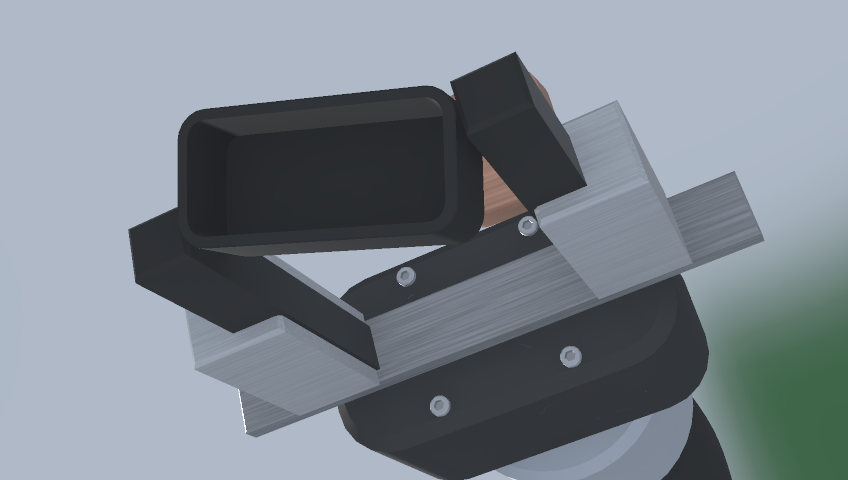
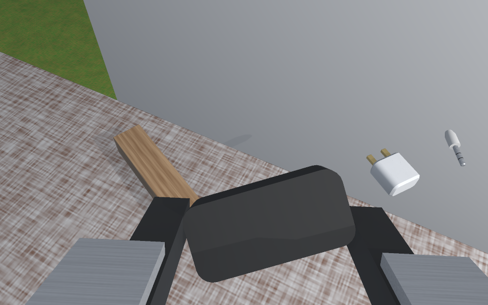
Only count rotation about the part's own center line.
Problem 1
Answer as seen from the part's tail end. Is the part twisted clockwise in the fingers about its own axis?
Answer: no

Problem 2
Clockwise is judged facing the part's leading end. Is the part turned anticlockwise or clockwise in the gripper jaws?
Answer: clockwise
